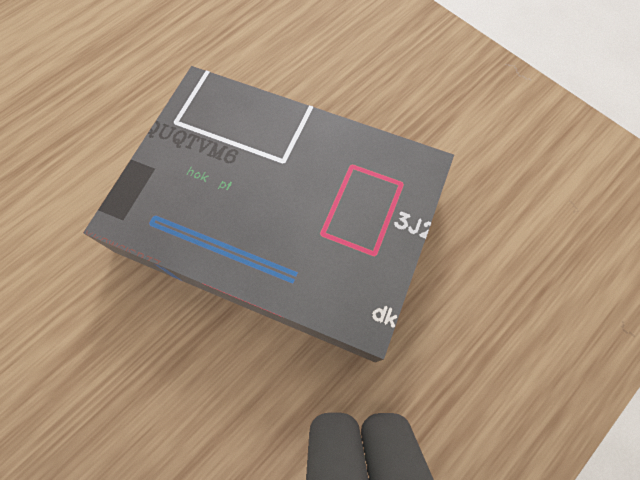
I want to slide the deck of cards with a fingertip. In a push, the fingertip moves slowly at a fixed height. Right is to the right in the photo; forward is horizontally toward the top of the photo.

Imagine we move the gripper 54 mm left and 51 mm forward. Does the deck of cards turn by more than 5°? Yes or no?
Yes

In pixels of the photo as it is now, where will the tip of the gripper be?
[185, 253]

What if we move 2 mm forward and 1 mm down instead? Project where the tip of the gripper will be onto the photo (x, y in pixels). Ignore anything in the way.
[359, 420]
